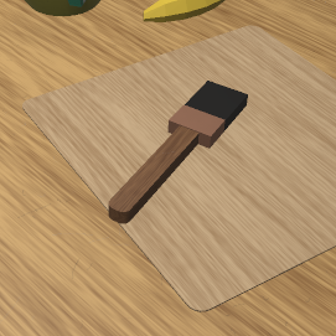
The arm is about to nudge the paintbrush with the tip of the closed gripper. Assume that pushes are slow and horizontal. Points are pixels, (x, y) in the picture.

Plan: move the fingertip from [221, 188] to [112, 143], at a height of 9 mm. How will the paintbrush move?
It slides, and turns clockwise by about 35° (seen from above).
